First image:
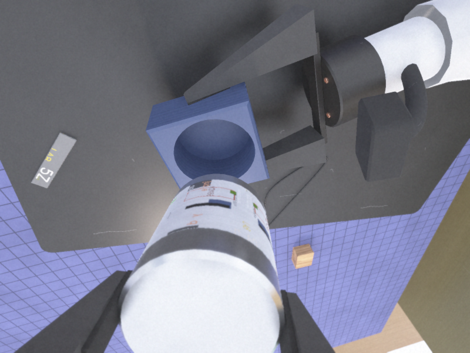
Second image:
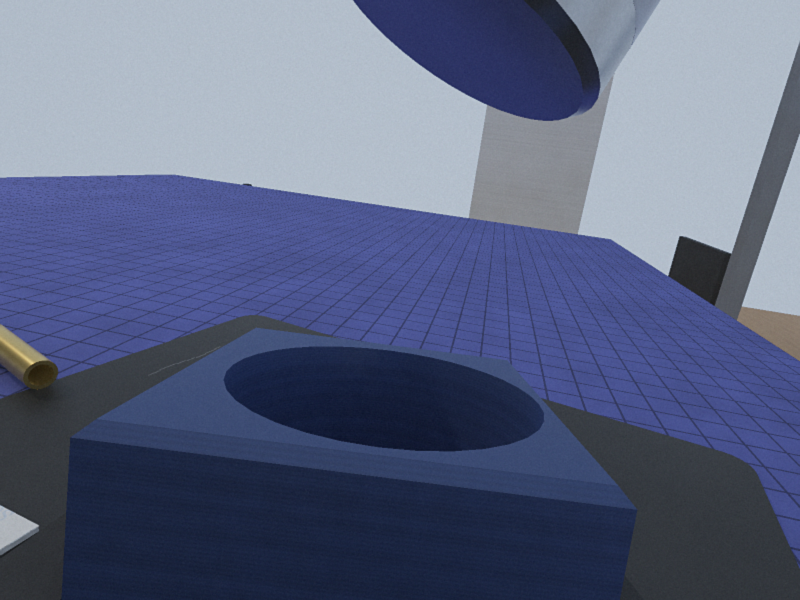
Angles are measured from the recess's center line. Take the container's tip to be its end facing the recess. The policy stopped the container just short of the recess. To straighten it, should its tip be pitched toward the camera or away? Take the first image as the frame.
Its tip should be pitched toward the camera.
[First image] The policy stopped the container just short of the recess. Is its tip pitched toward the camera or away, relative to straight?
Its tip is pitched away from the camera.
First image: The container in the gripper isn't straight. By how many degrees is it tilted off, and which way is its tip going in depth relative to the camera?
23°, tip away from the camera
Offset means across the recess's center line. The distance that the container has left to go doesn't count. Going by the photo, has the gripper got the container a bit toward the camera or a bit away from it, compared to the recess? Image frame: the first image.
A bit toward the camera, 4.7 mm.
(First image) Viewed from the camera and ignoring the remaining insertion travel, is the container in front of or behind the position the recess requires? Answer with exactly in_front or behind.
in_front
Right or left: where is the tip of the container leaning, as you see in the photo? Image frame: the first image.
right
